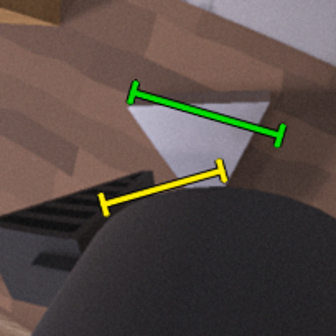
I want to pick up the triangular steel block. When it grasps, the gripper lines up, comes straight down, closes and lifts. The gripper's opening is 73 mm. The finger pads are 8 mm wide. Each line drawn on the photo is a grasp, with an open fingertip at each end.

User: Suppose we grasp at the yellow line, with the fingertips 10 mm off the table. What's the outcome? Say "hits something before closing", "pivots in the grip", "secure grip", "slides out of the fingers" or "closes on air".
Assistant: hits something before closing
